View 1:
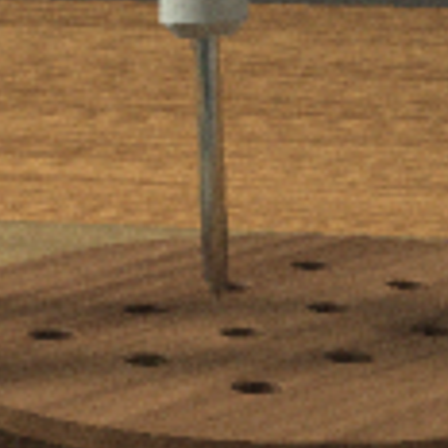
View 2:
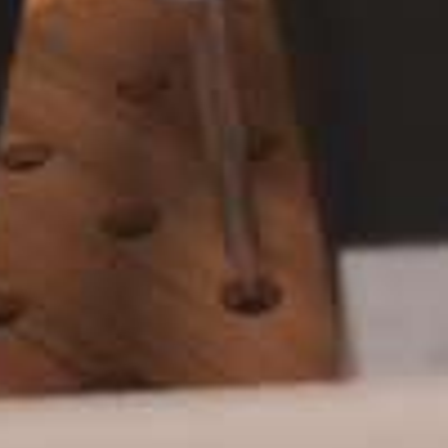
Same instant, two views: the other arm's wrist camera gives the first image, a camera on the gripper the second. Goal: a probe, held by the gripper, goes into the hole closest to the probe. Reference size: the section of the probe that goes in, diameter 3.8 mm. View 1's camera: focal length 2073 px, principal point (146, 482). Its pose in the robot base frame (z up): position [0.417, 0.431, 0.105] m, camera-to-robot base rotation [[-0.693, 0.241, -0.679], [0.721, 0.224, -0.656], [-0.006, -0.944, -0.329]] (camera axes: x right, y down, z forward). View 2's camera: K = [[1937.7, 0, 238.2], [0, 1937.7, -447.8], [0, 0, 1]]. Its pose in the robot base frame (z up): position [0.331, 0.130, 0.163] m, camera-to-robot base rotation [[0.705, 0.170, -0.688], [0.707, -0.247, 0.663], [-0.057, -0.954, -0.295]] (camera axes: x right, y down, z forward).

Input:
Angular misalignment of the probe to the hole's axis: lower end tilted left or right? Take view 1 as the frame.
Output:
right

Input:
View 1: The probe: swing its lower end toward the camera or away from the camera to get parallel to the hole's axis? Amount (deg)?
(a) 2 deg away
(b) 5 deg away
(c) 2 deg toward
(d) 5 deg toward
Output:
b

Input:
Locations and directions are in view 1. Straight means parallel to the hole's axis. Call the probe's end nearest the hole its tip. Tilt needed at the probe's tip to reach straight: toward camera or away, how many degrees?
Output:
Away, 5°

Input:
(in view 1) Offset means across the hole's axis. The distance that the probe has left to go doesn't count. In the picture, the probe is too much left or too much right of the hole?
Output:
Too much left
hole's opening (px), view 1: (244, 331)
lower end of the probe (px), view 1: (217, 311)
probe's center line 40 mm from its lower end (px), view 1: (204, 17)
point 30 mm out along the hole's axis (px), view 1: (246, 116)
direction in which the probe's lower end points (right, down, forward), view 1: [0.05, 0.97, 0.25]
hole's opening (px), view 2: (251, 292)
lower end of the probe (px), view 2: (250, 292)
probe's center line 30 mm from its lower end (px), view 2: (207, 43)
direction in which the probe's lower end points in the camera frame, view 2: [0.14, 0.93, 0.33]
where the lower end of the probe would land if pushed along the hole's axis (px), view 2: (252, 316)
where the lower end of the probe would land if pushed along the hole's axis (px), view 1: (217, 332)

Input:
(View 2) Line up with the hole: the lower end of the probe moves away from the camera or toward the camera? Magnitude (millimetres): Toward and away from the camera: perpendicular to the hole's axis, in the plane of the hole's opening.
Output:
away, 4 mm

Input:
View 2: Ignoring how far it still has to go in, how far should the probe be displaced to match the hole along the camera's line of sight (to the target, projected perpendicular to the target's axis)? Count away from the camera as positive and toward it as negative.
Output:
+4 mm
